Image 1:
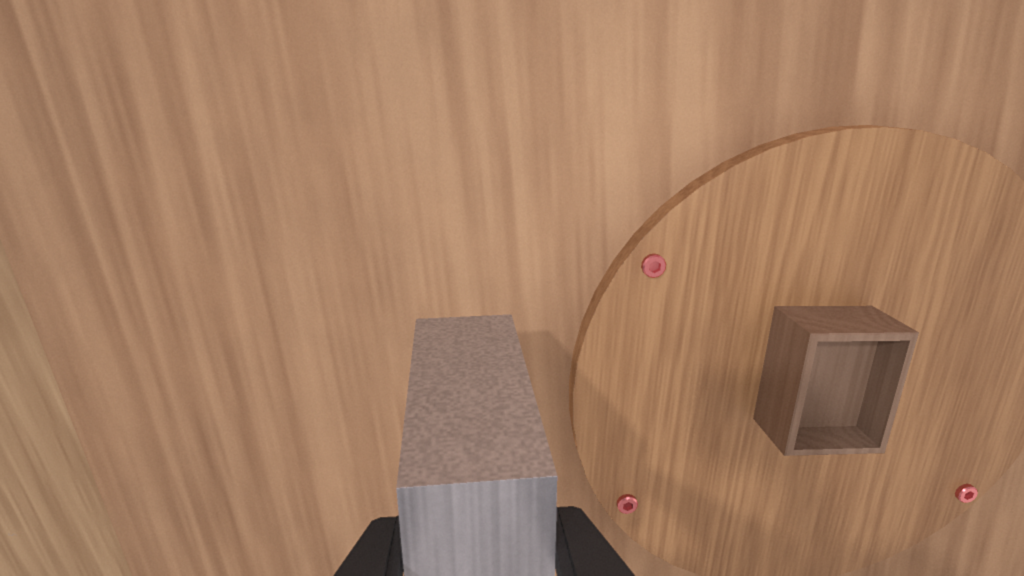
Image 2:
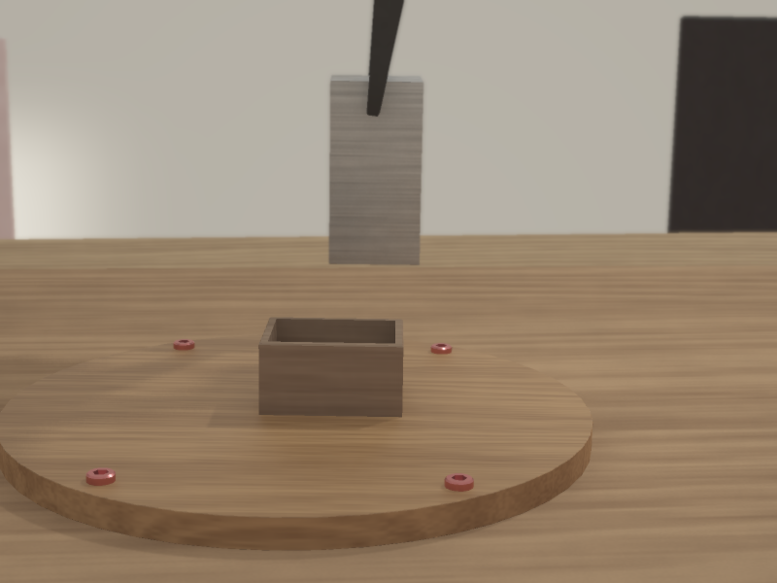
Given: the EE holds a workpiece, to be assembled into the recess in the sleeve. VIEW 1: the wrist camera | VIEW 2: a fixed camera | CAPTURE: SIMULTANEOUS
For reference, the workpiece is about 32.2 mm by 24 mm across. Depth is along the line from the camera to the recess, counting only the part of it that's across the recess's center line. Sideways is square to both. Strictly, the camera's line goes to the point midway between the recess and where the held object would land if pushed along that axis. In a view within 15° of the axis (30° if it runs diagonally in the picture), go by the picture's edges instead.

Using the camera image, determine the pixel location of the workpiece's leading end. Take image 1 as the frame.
(466,373)
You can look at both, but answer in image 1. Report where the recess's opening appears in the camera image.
(850,396)
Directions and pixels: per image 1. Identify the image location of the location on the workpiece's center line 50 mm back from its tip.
(475,504)
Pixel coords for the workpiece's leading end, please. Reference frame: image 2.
(373,257)
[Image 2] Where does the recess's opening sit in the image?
(333,330)
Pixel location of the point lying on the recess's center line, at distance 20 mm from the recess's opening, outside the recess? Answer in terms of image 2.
(334,260)
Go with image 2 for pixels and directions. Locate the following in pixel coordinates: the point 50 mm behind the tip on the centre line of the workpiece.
(375,119)
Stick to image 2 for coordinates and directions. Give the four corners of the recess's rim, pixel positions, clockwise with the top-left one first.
(276,318), (395,320), (395,343), (267,341)
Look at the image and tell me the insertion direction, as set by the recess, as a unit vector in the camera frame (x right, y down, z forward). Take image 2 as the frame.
[-0.01, 0.98, 0.21]
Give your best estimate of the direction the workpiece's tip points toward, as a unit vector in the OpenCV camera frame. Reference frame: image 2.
[-0.02, 0.97, 0.24]
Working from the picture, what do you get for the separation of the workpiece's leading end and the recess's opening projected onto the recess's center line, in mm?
0.6 mm
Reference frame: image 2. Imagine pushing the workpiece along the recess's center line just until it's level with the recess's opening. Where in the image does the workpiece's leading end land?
(373,258)
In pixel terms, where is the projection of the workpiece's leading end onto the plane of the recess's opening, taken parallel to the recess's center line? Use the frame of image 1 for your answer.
(466,372)
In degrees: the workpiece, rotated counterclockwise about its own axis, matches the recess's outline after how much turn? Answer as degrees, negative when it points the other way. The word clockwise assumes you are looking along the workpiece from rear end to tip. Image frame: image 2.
-1.7
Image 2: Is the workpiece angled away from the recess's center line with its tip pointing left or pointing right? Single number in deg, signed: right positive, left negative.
-0.2
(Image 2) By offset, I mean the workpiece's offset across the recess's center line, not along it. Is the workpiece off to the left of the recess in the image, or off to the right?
It's off to the right.
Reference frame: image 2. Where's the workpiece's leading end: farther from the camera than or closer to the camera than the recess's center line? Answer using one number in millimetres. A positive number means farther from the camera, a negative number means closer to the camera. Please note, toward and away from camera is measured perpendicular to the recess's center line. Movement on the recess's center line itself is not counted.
107.5
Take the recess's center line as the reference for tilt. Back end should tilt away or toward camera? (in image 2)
away
